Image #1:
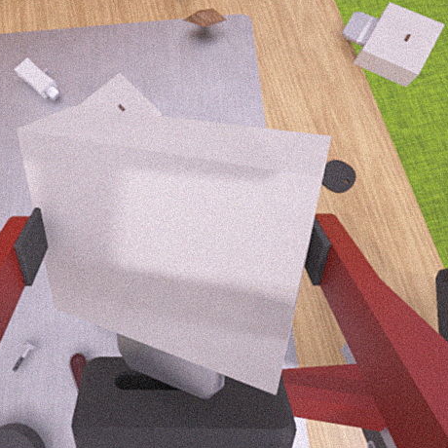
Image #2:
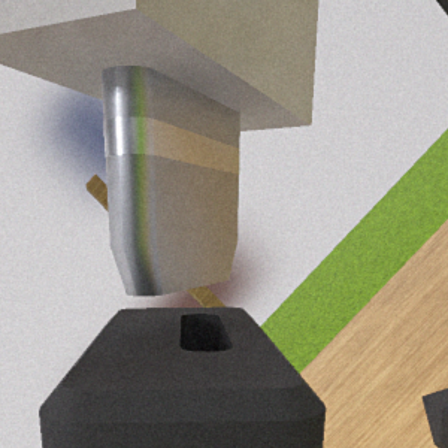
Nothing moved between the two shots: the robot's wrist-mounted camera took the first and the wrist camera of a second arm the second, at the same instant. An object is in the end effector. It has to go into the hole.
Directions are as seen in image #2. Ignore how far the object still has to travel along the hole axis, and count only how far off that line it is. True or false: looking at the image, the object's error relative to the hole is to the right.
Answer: False

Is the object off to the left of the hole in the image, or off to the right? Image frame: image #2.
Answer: It's off to the left.
